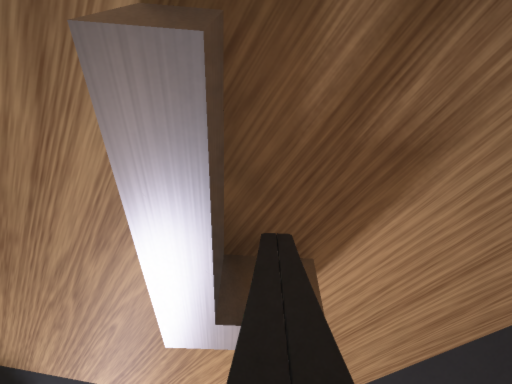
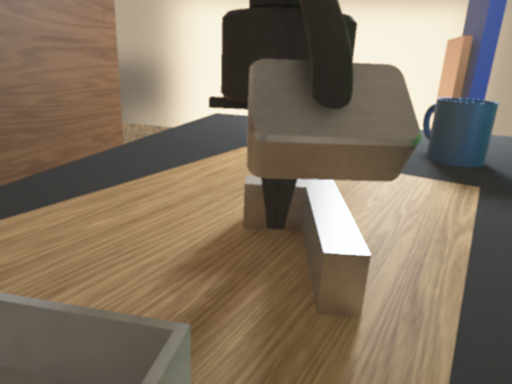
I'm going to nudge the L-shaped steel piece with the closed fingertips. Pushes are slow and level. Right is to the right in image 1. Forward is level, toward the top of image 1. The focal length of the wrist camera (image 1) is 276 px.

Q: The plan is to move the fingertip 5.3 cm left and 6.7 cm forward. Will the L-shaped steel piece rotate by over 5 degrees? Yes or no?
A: Yes
